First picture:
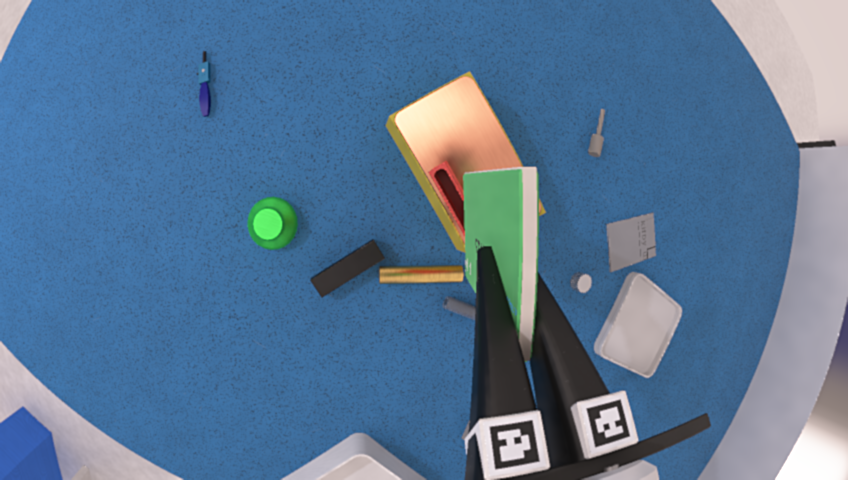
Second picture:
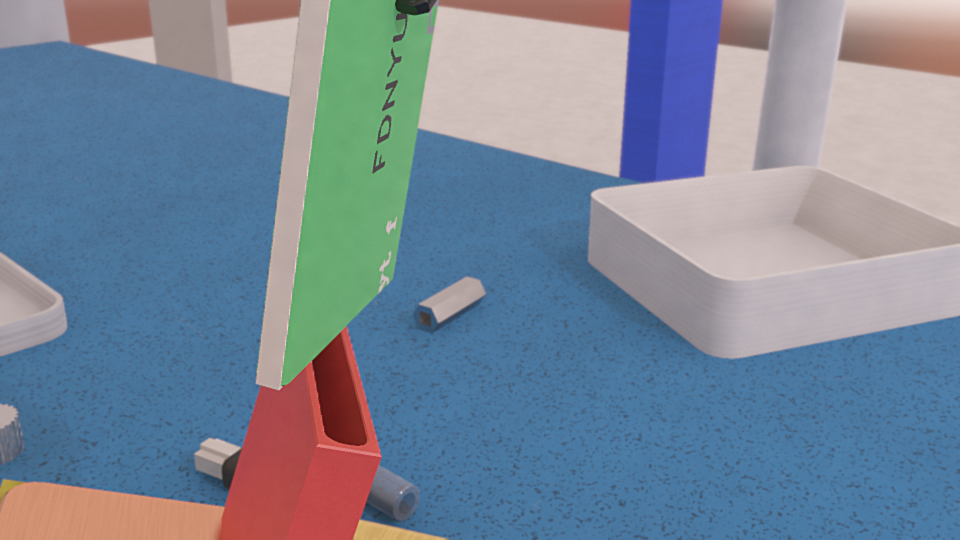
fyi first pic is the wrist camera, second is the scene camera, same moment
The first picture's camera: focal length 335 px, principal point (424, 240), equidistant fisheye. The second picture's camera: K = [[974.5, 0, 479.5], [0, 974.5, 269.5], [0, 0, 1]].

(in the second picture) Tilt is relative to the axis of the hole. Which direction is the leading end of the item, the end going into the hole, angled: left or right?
right
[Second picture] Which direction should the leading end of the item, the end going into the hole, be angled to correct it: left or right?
left
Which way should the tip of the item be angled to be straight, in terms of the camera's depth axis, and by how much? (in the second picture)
Toward the camera, 2°
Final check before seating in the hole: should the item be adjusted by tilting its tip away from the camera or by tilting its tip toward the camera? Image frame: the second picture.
It should be adjusted by tilting its tip 2° toward the camera.
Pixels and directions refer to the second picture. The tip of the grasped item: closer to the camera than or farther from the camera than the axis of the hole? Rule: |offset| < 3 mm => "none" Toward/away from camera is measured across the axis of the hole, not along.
Farther
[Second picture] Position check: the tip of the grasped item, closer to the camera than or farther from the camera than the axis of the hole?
Farther
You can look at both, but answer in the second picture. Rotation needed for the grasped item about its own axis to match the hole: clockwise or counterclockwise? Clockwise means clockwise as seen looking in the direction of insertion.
Counterclockwise
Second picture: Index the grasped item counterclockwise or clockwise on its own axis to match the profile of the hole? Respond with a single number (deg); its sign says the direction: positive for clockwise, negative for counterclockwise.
-27
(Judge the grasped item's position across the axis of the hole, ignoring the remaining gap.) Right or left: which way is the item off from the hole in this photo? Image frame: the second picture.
It's off to the left.
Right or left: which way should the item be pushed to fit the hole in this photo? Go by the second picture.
It should be pushed to the right.
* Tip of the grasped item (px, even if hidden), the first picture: (469, 226)
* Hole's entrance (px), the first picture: (464, 217)
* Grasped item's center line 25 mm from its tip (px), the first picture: (477, 233)
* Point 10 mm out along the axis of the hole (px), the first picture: (465, 220)
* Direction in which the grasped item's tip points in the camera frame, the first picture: [-0.05, -0.18, 0.98]
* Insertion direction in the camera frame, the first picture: [0.08, -0.25, 0.96]
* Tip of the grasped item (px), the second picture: (333, 323)
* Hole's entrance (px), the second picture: (329, 357)
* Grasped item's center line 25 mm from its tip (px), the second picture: (348, 217)
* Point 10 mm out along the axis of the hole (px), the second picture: (342, 316)
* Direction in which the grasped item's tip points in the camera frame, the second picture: [-0.18, 0.92, 0.34]
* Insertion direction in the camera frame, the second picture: [-0.32, 0.90, 0.30]
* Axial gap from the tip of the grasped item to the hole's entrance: 5.7 mm
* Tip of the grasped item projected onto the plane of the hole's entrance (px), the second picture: (326, 345)
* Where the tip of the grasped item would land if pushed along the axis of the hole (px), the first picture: (469, 225)
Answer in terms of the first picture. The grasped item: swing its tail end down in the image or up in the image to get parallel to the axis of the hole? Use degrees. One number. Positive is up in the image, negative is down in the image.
-4
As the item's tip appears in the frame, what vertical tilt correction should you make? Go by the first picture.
Tip tilted up
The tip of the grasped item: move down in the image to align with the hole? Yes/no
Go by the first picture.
No
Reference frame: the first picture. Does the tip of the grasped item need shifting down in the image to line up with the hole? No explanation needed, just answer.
No
